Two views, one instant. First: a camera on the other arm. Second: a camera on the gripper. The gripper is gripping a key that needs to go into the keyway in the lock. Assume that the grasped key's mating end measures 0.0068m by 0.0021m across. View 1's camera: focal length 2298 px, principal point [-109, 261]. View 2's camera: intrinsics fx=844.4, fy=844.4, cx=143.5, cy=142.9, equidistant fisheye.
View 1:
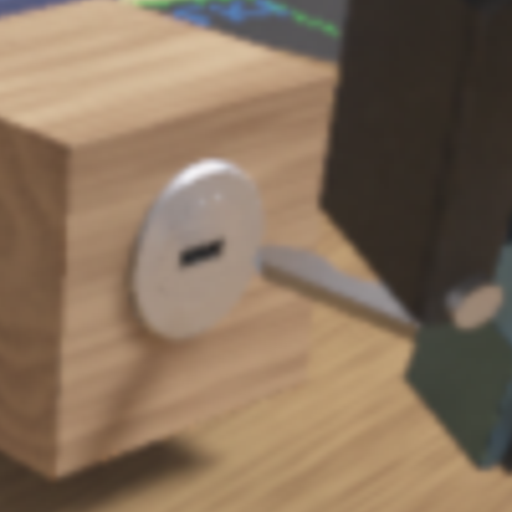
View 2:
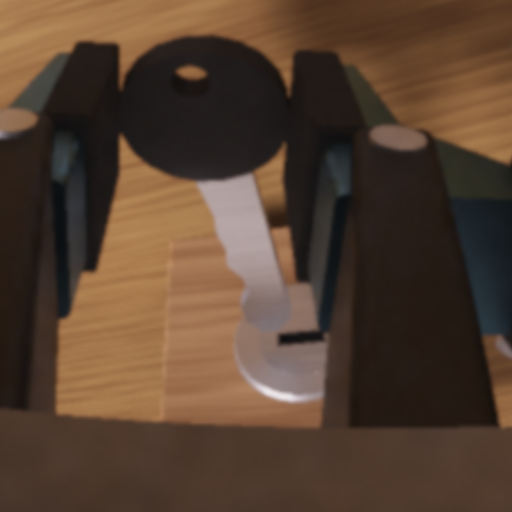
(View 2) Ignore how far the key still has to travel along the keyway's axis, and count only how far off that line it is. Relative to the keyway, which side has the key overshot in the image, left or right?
Left
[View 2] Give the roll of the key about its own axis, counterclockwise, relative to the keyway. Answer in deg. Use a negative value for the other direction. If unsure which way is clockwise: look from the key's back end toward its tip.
-1.9
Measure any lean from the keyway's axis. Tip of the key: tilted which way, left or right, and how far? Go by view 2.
3.3° to the right
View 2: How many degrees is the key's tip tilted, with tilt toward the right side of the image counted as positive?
3.3°
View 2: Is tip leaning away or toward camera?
toward
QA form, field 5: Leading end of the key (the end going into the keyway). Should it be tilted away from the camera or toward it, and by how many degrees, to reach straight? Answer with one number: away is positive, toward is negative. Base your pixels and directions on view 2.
1.8°
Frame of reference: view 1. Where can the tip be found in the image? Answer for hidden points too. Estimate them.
[260, 254]
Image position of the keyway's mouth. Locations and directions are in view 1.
[201, 253]
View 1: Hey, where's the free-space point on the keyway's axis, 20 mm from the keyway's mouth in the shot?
[338, 312]
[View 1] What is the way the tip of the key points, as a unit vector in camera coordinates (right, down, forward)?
[-0.66, -0.32, 0.68]
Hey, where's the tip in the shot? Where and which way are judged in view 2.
[270, 325]
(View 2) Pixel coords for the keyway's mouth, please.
[301, 337]
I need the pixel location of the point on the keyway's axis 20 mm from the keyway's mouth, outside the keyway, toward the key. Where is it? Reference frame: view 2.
[289, 256]
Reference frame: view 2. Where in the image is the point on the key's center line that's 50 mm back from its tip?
[183, 47]
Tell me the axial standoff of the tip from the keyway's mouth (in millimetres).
5 mm
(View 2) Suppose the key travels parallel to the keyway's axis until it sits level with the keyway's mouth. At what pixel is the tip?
[274, 343]
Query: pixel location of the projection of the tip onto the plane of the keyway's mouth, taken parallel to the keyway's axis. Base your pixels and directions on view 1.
[227, 240]
